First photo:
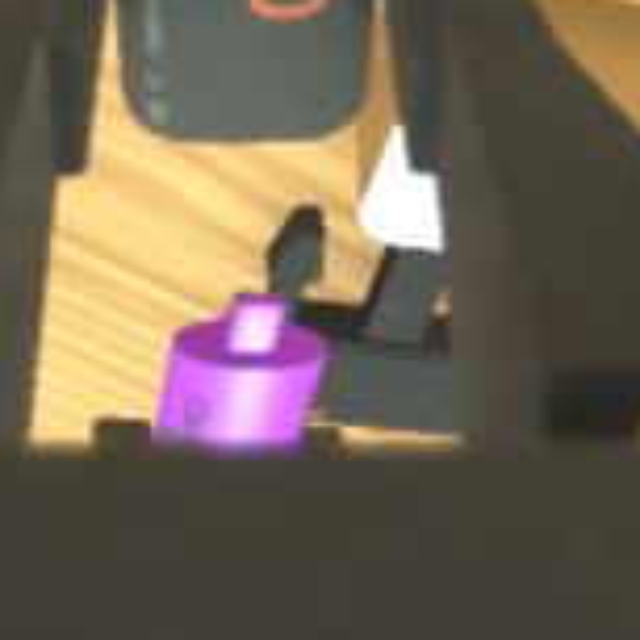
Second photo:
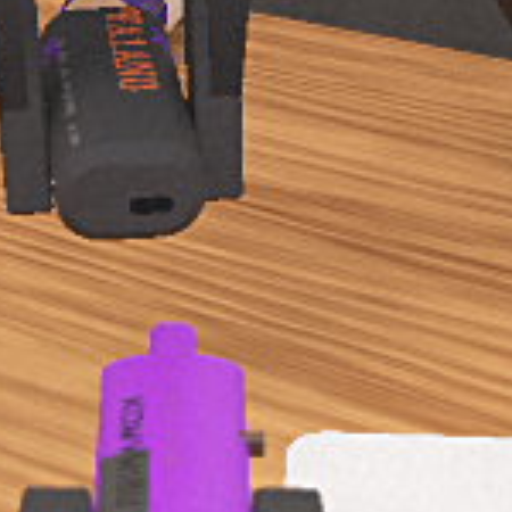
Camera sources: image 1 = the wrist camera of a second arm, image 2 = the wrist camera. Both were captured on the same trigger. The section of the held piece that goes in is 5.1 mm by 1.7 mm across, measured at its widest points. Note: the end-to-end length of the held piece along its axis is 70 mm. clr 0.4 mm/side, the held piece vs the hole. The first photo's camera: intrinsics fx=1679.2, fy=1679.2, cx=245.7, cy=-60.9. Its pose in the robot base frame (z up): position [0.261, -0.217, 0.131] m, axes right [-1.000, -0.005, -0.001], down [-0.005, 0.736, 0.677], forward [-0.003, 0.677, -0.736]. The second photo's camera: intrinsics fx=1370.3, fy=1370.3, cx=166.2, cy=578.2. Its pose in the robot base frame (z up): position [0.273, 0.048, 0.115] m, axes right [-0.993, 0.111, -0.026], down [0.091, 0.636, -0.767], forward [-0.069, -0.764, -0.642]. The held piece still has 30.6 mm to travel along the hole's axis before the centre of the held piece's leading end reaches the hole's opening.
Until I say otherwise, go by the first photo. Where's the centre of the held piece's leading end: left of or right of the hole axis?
Left
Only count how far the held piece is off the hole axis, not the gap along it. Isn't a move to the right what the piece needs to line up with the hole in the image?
Yes
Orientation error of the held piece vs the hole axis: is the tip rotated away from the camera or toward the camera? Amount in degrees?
Toward, 1.4°
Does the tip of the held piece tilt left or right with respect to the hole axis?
Right
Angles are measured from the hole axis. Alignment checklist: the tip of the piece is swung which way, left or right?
right
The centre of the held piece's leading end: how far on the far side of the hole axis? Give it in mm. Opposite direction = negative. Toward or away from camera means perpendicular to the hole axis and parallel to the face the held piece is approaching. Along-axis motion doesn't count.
-2
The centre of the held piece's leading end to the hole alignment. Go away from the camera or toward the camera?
Away
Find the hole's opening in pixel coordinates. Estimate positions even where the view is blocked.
(275, 80)
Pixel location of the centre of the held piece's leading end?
(261, 299)
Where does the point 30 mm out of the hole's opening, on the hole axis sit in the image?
(269, 281)
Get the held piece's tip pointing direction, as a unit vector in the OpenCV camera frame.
[0.12, -0.66, -0.74]
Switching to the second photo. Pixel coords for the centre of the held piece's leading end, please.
(172, 327)
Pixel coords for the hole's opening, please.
(151, 205)
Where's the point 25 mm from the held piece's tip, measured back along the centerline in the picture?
(172, 475)
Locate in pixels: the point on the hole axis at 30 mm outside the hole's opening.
(179, 336)
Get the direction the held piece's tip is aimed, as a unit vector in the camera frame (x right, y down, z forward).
[0.01, -0.71, 0.70]
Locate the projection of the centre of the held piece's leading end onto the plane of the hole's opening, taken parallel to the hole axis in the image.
(145, 195)
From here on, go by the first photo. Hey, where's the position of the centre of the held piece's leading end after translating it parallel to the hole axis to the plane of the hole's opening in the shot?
(265, 95)
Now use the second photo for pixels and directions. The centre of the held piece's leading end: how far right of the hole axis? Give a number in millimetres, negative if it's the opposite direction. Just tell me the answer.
-1
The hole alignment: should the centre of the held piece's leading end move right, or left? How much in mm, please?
Right, 1 mm
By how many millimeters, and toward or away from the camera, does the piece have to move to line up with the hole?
2 mm away from the camera.
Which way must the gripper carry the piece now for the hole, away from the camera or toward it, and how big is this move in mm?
Away from the camera, 2 mm.
